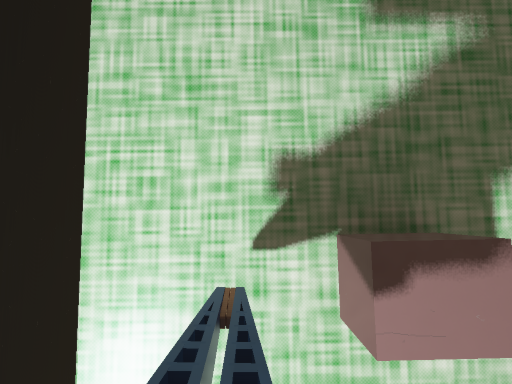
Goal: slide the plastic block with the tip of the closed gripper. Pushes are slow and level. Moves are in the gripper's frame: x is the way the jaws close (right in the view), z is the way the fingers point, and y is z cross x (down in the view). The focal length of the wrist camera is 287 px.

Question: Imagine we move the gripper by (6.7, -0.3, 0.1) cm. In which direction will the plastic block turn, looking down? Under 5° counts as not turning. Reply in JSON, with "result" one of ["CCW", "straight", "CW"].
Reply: {"result": "straight"}
